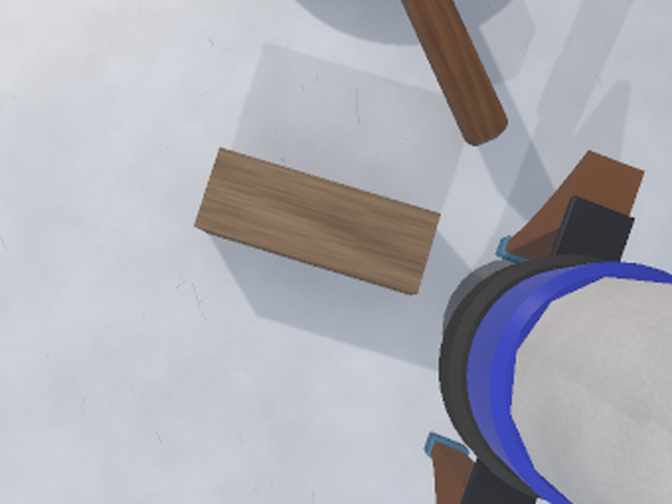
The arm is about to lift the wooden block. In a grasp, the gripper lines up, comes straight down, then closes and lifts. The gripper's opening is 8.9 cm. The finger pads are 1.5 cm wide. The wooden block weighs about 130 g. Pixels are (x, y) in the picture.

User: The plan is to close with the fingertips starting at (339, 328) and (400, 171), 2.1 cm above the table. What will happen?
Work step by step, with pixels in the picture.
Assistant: Way in: clear.
The fingers overlap it by 2.4 cm from their tips.
Width at the pads: 4.1 cm
Once gripped, the pads press on it head-on.
Weight: about 130 g
Center of mass: (318, 224), 3.0 cm horizontally from the middle of where it's gripped
The pads can hold that.
Answer: It's held firmly, and lifts cleanly.
